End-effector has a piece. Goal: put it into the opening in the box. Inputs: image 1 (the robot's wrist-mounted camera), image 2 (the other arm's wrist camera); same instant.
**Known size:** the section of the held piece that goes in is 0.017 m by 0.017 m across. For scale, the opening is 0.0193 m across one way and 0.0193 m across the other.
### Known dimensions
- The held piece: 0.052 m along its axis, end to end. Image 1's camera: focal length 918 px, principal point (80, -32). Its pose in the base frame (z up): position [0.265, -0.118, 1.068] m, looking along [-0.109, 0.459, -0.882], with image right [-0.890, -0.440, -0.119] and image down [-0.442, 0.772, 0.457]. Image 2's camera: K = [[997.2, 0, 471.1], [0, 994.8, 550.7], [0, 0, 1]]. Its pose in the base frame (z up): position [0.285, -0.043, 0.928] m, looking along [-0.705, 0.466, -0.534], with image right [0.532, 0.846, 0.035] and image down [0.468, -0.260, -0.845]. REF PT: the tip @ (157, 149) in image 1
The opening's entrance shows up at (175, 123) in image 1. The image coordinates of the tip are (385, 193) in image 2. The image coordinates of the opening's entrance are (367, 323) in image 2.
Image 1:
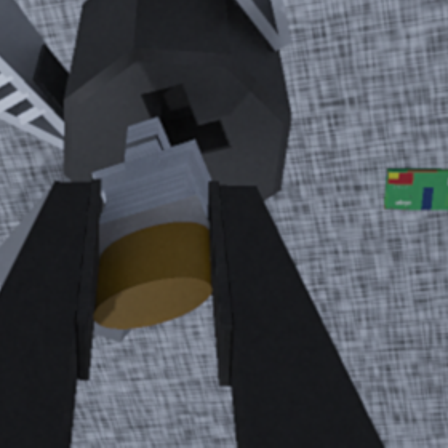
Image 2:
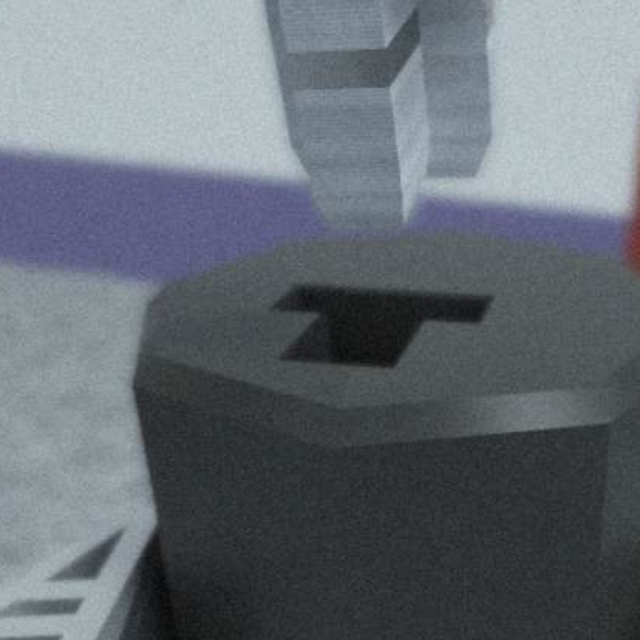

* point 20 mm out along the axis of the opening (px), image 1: (175, 180)
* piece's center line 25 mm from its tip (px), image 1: (155, 213)
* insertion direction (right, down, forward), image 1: [0.09, -0.44, 0.89]
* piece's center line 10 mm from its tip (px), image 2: (368, 60)
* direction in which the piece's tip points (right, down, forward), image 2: [0.07, 0.76, 0.64]
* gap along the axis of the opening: 12.1 mm
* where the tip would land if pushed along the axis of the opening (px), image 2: (391, 337)
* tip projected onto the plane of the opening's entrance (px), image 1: (158, 116)
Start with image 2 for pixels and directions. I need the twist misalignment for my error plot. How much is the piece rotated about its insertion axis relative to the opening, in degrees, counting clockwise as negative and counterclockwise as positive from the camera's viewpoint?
2°
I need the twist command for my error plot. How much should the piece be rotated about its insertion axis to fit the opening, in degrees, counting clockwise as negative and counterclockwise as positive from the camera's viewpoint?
-2°
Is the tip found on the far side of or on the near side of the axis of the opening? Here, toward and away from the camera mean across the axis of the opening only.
near side
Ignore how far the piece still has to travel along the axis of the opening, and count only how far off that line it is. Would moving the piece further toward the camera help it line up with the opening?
No
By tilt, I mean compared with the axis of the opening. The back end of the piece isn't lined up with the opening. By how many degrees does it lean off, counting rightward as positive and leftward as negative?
-5°
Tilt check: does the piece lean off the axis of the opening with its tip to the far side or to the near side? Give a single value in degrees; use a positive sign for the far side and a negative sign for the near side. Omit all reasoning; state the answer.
7
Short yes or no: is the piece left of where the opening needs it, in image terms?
No
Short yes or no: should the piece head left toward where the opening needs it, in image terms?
Yes
